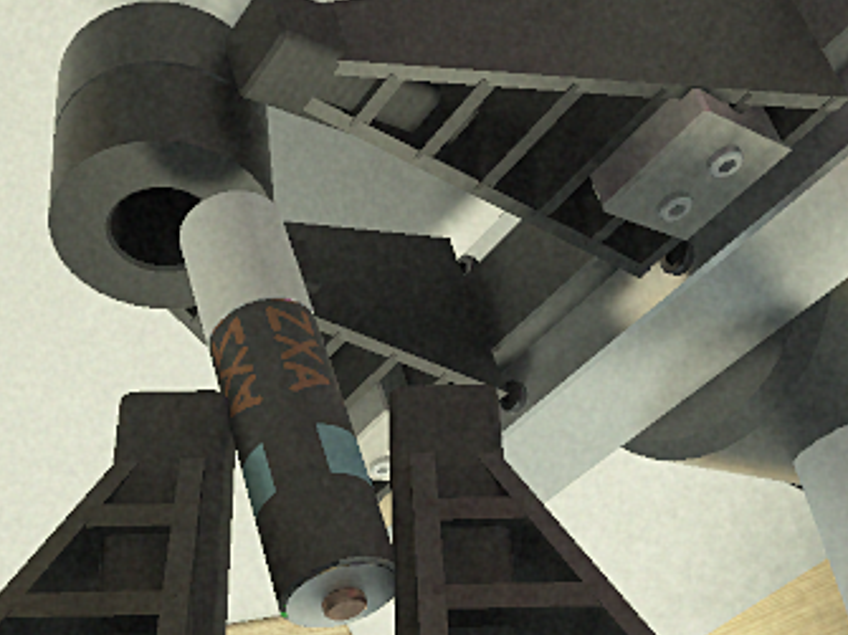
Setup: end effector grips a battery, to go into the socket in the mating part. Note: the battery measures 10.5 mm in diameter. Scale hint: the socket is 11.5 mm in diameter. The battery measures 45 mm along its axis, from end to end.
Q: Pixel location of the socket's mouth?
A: (163, 231)
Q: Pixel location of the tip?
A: (230, 229)
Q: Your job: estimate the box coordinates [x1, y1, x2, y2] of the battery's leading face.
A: [180, 189, 279, 266]
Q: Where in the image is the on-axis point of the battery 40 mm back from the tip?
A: (330, 556)
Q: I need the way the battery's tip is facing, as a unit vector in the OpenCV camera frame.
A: [-0.26, -0.81, 0.53]
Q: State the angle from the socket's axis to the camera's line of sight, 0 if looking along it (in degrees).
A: 43°
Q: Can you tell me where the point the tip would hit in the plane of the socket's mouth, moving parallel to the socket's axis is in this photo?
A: (228, 175)
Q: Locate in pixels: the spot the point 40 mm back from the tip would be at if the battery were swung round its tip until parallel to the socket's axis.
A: (246, 569)
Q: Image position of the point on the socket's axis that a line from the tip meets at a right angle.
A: (164, 284)
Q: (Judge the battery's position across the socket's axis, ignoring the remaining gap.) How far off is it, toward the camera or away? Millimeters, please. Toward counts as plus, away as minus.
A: +8 mm
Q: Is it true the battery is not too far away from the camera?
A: Yes
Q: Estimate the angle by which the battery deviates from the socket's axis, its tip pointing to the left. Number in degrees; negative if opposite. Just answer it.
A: 10
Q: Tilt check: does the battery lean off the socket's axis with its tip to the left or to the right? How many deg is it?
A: Left, 10°
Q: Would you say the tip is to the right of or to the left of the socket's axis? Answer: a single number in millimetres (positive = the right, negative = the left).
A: 7
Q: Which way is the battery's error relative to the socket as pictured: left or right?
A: Right
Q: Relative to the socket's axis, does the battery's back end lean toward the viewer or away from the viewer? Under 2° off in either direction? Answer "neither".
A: neither
